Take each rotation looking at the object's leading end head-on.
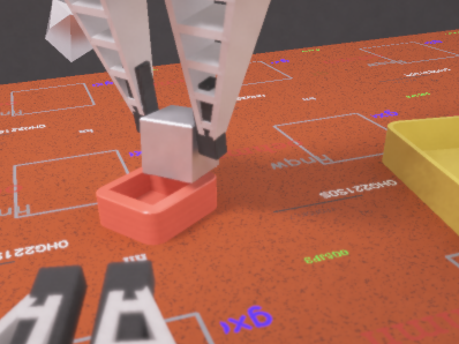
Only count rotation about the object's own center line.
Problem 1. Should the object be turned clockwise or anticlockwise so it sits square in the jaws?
Anticlockwise
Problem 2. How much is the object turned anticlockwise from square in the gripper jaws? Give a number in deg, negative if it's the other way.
-12
